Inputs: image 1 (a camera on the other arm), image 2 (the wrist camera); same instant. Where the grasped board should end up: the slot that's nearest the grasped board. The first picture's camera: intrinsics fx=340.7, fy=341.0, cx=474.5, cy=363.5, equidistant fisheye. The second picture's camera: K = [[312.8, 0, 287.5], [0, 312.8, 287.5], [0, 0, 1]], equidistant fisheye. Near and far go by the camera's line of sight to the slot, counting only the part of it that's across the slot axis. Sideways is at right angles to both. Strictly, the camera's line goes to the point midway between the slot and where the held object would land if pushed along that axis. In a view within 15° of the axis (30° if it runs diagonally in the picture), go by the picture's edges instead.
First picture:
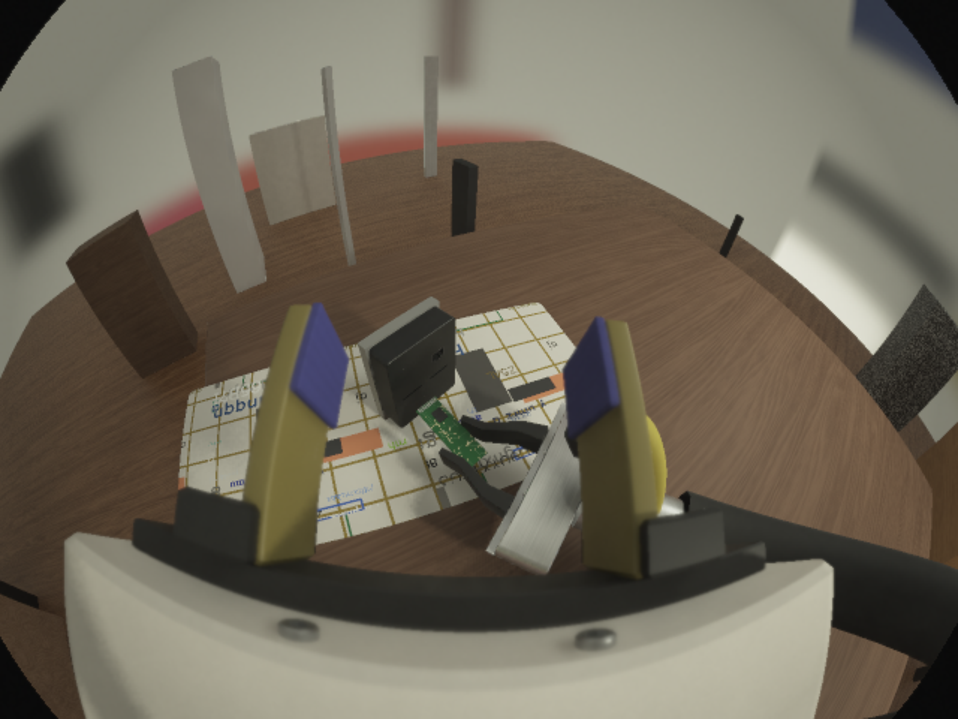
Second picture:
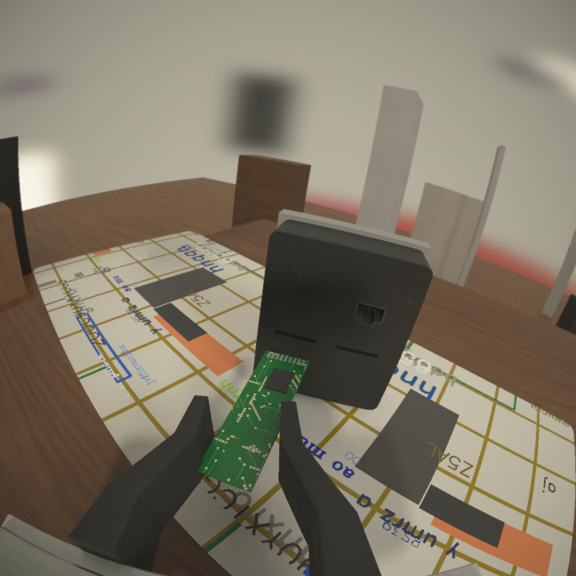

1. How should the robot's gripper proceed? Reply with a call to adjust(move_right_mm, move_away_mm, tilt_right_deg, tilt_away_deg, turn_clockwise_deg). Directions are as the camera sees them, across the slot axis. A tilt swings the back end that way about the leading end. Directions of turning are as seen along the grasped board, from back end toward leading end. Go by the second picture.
adjust(0.0, 0.0, 4, -8, 7)
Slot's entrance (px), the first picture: (412,392)
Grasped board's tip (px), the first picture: (425,403)
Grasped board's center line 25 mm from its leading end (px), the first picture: (445,425)
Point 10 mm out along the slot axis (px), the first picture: (420,399)
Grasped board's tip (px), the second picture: (287,356)
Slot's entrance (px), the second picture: (294,336)
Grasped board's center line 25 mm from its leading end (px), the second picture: (266,398)
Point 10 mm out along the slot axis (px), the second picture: (290,348)
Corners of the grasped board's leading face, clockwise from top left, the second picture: (266,350), (309,360), (308,362), (266,352)
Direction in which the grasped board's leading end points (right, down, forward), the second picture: [0.33, -0.51, 0.79]
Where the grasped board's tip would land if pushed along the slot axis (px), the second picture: (294,336)
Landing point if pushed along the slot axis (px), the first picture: (412,392)
